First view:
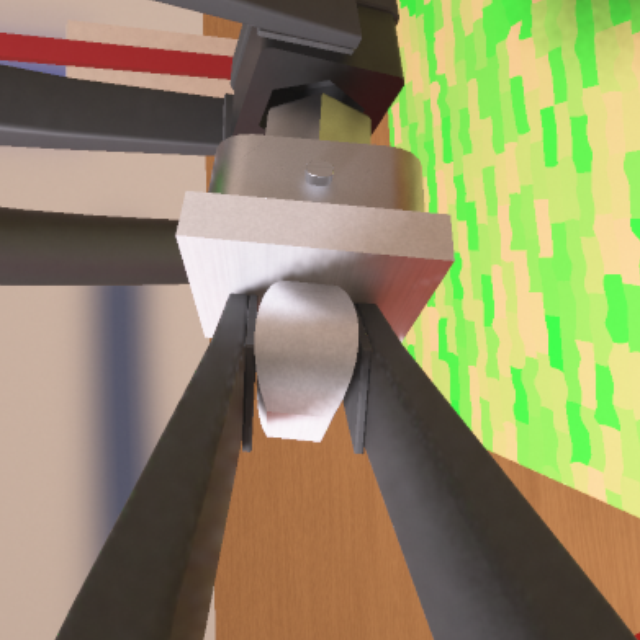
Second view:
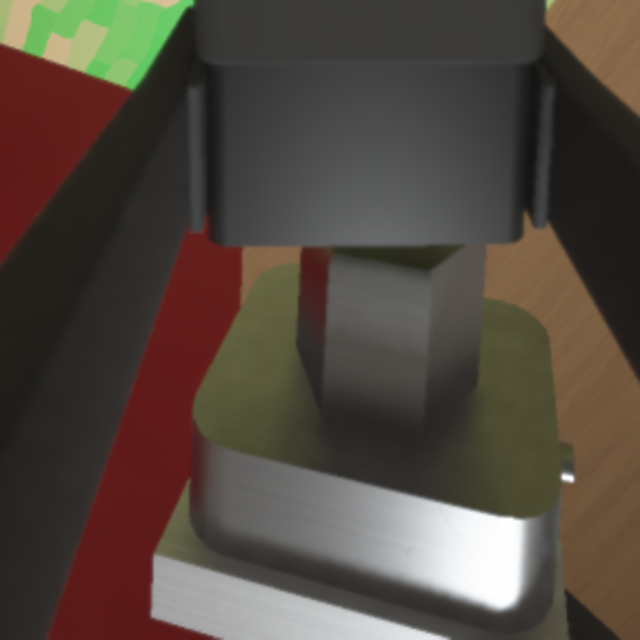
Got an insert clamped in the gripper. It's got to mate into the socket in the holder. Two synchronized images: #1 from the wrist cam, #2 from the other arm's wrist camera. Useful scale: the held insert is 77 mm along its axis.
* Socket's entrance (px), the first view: (310, 117)
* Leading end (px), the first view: (317, 129)
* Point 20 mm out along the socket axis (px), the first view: (311, 172)
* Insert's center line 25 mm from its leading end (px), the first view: (312, 206)
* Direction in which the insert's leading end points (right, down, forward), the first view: [0.09, -0.83, 0.55]
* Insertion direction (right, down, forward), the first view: [0.01, -0.82, 0.57]
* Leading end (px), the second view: (393, 217)
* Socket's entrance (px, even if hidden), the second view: (358, 164)
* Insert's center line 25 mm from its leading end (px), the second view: (384, 361)
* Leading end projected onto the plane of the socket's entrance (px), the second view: (394, 164)
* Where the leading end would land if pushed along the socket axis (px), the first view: (316, 104)
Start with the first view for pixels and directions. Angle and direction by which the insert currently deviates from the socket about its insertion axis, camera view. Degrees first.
15° counterclockwise
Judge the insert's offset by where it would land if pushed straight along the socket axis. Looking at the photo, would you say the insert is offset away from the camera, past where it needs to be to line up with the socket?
No
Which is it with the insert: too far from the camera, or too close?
Too close to the camera, 5.6 mm.
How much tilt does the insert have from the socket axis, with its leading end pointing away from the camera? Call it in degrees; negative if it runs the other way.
-1
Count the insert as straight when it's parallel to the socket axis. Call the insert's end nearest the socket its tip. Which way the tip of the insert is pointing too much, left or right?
It points too much to the right.
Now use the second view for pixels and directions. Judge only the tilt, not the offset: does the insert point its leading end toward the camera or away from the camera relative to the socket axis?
Away
